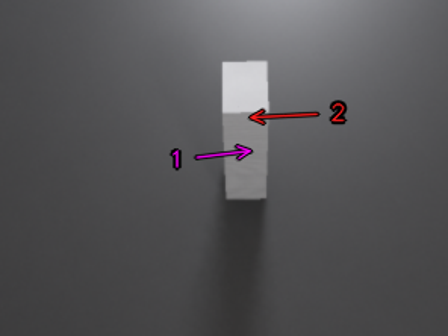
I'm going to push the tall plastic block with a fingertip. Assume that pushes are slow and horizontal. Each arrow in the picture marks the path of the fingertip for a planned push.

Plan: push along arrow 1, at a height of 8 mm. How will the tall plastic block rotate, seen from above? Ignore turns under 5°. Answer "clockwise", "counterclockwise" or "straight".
clockwise
